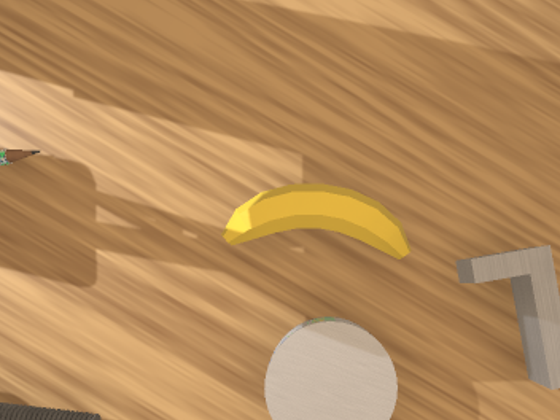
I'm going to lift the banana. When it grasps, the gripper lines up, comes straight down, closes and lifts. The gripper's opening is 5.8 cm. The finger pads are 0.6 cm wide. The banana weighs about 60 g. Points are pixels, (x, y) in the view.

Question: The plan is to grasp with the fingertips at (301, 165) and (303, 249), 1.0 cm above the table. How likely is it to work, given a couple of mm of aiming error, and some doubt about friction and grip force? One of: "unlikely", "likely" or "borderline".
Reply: likely
